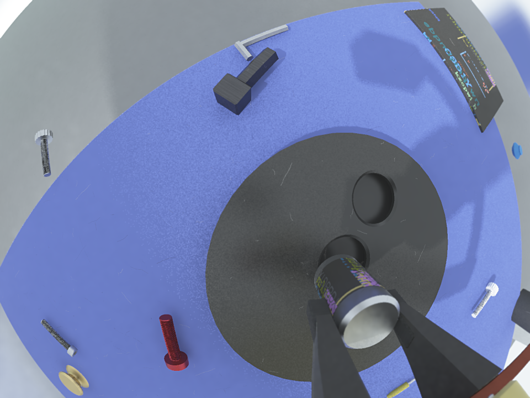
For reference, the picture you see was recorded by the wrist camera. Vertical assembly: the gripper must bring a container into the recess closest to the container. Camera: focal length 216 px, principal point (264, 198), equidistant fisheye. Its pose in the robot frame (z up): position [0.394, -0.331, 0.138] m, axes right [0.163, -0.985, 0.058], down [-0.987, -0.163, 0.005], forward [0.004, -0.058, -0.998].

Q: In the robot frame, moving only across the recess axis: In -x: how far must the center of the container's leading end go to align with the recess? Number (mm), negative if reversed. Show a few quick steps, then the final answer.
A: Move right ≈ 8.8 mm, along [0.16, -0.99, 0.00]
Move down in the image ≈ -4.7 mm, along [-0.99, -0.16, 0.00]
x: 8.8 × 0.16 + -4.7 × -0.99 = 6.1 mm
So: -6.1
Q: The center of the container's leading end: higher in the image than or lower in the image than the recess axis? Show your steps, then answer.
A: Leading end at (336, 275), recess at (345, 263)
Gap along the axis ≈ 8.2 mm
Pushed straight in, it lands at (332, 271)
Its miss has a component of 6.9 px down in the image
Scale that way ≈ 1.48 px/mm
Offset = 6.9 / 1.48 = 4.7 mm
So: lower
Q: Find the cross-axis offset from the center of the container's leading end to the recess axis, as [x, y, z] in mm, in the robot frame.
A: [6.0, -7.9, 0.0]
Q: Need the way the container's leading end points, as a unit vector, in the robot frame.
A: [0.13, -0.03, -0.99]
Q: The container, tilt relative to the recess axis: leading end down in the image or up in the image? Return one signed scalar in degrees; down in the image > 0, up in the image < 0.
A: -7
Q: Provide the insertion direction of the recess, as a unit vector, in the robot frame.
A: [0.00, 0.00, -1.00]
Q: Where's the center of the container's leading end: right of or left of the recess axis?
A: left
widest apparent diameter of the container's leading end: 42 px
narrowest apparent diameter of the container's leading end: 34 px
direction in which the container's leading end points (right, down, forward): [-0.01, -0.13, 0.99]
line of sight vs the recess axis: 30°
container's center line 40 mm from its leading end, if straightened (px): (369, 304)
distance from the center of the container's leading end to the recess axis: 10.0 mm
